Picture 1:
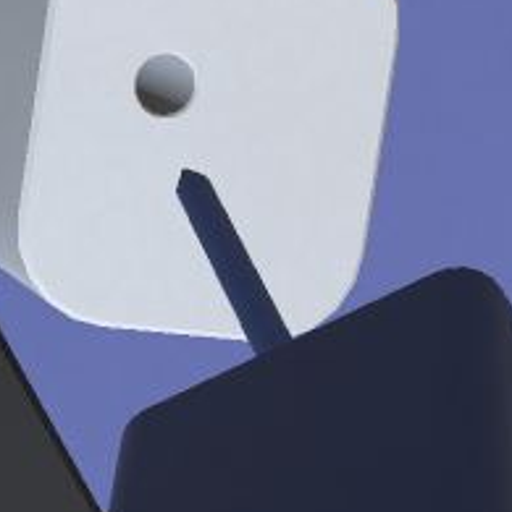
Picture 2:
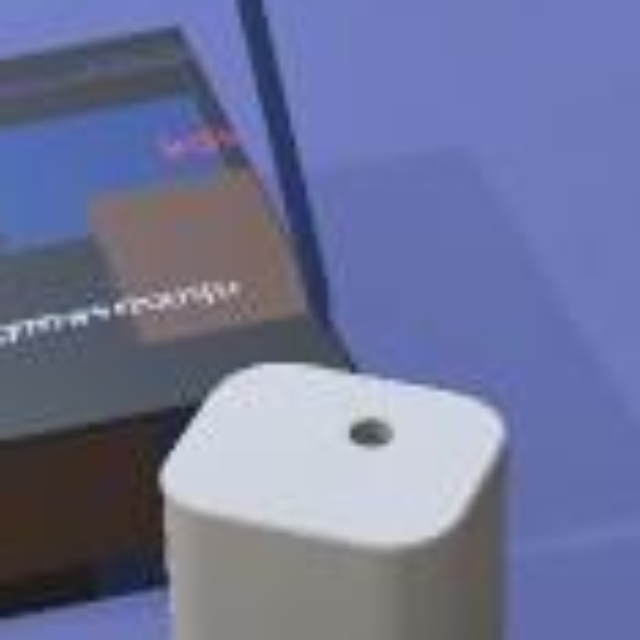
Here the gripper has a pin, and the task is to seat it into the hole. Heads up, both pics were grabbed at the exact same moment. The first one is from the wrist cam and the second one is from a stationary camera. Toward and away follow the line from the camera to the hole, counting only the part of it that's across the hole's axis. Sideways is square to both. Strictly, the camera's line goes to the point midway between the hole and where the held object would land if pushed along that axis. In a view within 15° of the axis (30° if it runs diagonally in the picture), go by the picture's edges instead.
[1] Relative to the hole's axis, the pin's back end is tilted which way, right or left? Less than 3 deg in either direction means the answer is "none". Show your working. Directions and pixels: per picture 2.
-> Leading end at x=327, y=334
20 mm back along its center line: x=275, y=114
If it were straight, that would be at x=322, y=126
The difference has a component of 46.3 px left
At about 12.79 px/mm, that's 46.3 / 12.79 = 3.6 mm
Its back end leans asin(3.6 / 20) = 10° that way, so its leading end points right
=> left

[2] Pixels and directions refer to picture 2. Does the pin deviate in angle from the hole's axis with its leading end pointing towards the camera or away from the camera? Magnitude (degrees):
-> towards, 9 deg

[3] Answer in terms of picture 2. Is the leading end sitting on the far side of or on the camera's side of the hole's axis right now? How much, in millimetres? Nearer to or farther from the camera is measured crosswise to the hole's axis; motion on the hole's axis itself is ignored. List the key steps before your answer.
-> Picture 2: leading end at x=327, y=334, hole at x=371, y=432
Picture 1: leading end at x=184, y=170, hole at x=166, y=84
Let g be the gap along the axis, d the offset away from picture 2's camera, and s the offset to the right in picture 2
s ≈ -3.5 mm
In picture 2 it looks 8.1 mm out along the axis: 0.8 g + 0.6 d = 8.1
In picture 1 it looks 2.8 mm out along the axis: 0.31 g - 0.78 d - 0.54 s = 2.8
Solving: g = 8.5 mm, d = 2.2 mm
=> far side, 2.2 mm
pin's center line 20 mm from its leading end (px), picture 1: x=254, y=308
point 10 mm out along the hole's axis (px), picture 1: x=217, y=105
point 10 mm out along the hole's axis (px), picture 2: x=370, y=334
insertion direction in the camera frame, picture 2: [0.11, 0.75, 0.65]
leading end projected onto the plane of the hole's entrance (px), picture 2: x=329, y=417
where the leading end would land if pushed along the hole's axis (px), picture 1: x=142, y=149
